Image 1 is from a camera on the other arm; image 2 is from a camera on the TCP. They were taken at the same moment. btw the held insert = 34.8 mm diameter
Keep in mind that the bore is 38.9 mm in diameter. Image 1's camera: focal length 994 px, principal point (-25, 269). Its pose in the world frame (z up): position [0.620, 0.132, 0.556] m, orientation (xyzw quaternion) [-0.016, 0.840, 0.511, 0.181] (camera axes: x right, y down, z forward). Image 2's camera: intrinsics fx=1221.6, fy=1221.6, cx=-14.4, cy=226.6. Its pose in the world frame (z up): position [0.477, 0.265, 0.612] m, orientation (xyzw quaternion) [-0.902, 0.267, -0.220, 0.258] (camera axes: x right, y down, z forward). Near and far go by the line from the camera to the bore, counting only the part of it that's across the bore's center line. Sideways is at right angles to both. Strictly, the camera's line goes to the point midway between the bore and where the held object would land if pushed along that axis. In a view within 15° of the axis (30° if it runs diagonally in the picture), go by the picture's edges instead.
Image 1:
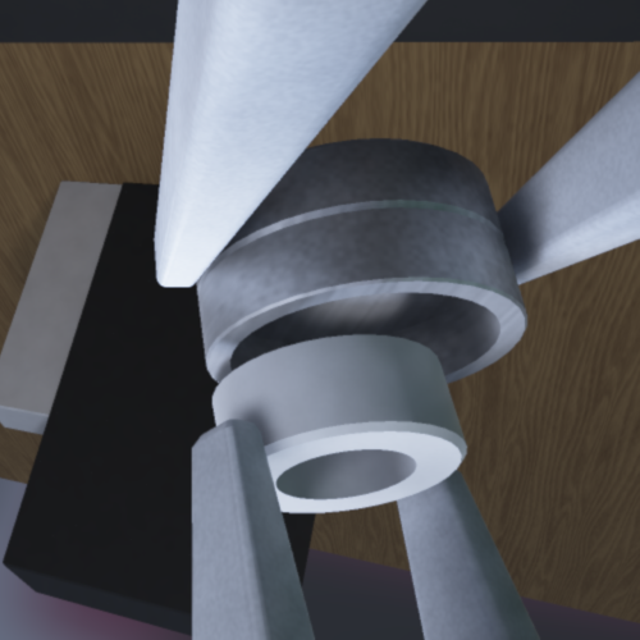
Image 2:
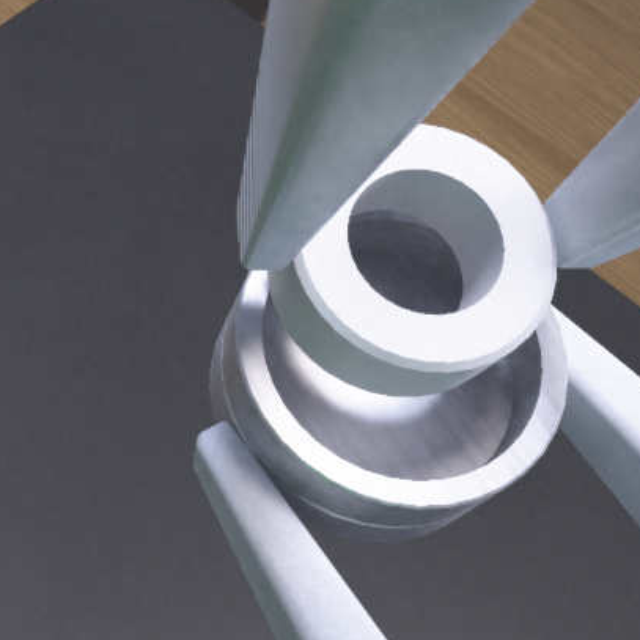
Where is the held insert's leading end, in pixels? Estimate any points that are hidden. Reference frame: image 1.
(323, 388)

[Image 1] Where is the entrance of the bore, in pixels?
(360, 351)

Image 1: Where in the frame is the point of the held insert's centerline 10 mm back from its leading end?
(338, 447)

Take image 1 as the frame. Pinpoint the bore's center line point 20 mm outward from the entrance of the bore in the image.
(386, 479)

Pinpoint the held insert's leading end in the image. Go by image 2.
(390, 276)

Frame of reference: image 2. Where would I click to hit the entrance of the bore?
(400, 343)

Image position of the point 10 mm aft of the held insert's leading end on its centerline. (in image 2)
(413, 252)

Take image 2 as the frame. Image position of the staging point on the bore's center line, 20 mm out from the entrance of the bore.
(449, 288)

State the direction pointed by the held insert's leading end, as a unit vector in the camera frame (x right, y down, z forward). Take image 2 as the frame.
[-0.01, 0.36, 0.93]

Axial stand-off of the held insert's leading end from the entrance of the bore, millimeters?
3 mm

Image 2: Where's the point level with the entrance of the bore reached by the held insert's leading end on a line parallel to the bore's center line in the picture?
(385, 283)

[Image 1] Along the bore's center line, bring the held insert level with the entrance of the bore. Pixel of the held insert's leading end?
(321, 373)

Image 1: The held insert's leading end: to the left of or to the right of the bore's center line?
Left

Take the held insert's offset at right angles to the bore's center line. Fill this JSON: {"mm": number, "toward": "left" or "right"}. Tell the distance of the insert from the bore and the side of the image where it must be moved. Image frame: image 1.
{"mm": 6, "toward": "right"}

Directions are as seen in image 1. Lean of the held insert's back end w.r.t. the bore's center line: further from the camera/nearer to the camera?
Nearer

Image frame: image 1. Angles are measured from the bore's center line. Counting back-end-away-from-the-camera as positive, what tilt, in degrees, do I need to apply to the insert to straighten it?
3 degrees

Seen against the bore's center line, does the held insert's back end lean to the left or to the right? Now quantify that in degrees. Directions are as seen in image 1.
Right, 3°

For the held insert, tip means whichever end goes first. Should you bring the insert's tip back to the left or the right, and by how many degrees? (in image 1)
The right, 3°

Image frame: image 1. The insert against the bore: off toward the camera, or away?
away

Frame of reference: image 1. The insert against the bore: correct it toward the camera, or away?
toward the camera

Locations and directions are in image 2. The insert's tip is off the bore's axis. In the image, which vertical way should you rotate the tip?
Down

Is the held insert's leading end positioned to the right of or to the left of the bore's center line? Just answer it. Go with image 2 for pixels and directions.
Left

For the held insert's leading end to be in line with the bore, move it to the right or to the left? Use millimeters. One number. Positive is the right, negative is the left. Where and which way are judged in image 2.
+1
